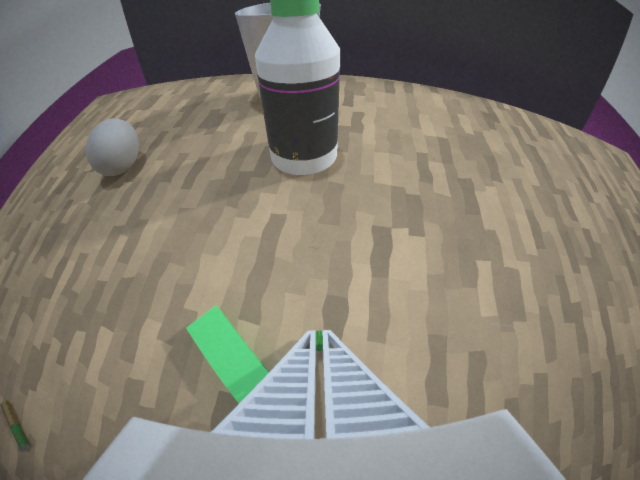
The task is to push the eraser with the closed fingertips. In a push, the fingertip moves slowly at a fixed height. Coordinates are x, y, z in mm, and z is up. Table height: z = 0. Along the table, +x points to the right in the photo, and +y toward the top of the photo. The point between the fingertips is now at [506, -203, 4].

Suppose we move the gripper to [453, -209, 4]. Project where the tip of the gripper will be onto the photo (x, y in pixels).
[223, 341]

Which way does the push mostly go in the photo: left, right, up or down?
left

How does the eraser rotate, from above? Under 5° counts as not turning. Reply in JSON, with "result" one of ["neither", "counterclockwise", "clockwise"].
{"result": "counterclockwise"}
